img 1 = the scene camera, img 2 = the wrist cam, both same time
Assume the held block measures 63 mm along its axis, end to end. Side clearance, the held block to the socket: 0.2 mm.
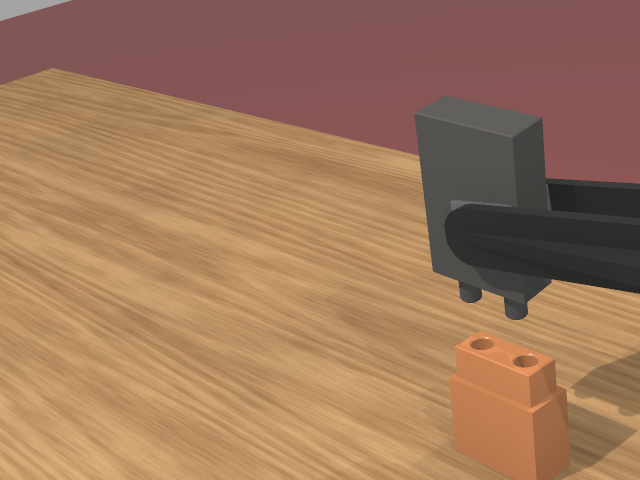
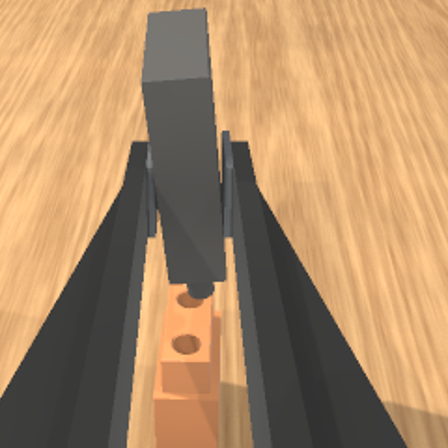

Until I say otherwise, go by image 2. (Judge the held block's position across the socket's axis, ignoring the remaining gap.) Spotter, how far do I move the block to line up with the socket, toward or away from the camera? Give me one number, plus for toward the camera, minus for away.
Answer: +5.1 mm
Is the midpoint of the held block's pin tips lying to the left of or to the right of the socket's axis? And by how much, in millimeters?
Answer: right, 3.2 mm
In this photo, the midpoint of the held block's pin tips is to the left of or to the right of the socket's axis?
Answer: right
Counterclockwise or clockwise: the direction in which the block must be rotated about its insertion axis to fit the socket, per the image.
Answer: clockwise
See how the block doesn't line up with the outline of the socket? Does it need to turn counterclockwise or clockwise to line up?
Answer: clockwise
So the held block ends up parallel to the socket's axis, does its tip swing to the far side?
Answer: no
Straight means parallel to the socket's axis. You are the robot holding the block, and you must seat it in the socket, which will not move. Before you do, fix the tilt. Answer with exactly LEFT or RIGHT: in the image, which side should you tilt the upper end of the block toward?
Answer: RIGHT
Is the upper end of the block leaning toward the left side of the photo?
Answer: Yes
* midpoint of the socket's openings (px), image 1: (503, 351)
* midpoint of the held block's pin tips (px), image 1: (493, 306)
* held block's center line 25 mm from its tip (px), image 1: (487, 234)
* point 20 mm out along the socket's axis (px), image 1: (499, 292)
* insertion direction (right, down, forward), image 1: [0.13, 0.90, 0.41]
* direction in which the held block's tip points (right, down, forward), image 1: [0.15, 0.86, 0.49]
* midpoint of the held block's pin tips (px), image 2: (200, 268)
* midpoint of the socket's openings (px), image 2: (188, 319)
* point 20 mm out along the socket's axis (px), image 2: (187, 257)
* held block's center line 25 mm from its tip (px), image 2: (192, 189)
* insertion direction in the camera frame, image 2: [0.01, 0.86, 0.51]
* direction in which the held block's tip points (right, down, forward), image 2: [0.09, 0.82, 0.56]
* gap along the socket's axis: 12.5 mm
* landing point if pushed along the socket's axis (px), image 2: (200, 306)
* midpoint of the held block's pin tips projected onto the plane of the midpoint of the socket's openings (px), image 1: (496, 342)
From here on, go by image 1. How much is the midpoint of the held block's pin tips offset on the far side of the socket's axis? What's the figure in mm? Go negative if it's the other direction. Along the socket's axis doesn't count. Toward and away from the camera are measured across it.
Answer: 5.7
